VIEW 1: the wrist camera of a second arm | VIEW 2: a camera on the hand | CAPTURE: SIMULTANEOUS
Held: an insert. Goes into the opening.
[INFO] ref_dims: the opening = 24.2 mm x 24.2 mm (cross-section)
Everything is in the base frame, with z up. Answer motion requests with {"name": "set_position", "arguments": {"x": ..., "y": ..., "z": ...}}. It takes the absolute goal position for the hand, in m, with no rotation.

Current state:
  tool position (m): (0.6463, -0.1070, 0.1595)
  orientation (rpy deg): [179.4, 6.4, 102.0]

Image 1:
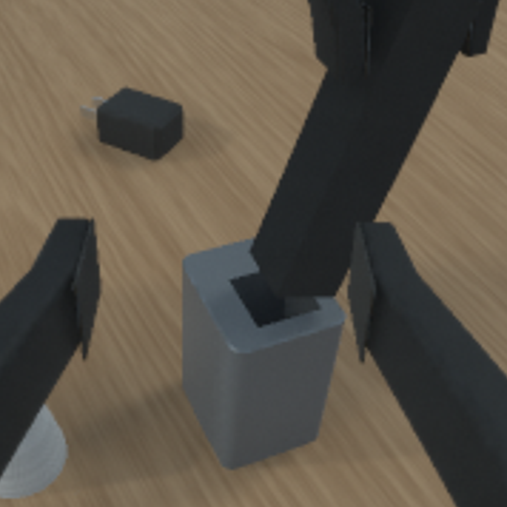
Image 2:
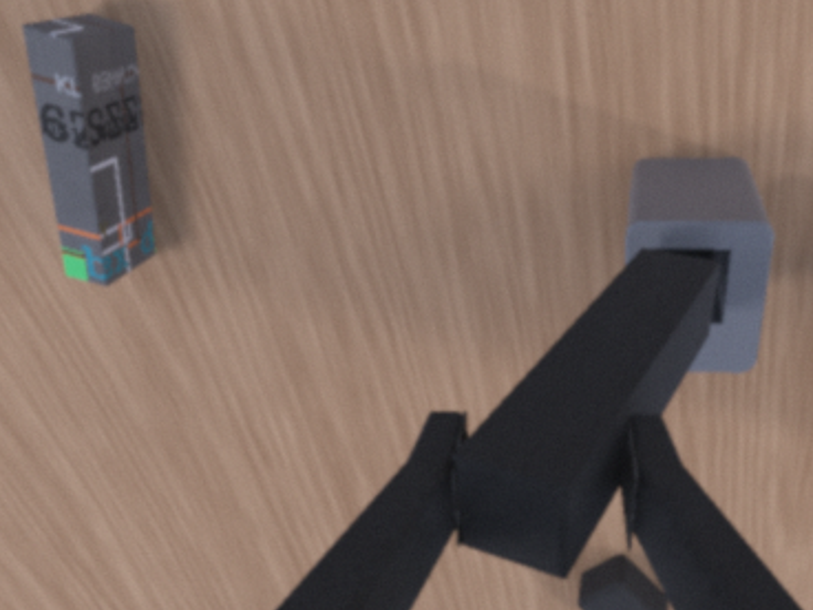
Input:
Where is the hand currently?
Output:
(0.6463, -0.1070, 0.1595)
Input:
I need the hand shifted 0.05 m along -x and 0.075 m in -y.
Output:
{"name": "set_position", "arguments": {"x": 0.5963, "y": -0.1820, "z": 0.1595}}
